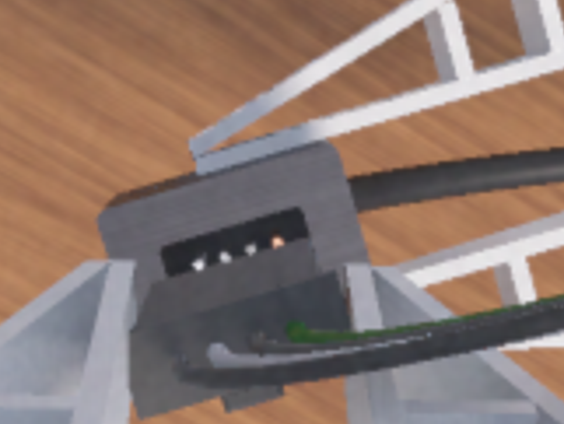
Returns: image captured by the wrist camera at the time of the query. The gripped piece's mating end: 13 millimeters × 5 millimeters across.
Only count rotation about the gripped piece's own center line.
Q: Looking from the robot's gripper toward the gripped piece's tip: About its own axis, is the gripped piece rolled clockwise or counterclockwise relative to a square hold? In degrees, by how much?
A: Counterclockwise, 17 degrees
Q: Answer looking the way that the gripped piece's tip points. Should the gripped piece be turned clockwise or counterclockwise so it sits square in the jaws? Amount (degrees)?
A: Clockwise, 17 degrees
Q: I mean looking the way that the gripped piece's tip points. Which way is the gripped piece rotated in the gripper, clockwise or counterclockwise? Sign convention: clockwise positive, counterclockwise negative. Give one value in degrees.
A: -17
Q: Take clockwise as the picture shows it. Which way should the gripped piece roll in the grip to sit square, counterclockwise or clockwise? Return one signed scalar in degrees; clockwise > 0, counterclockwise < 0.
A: +17
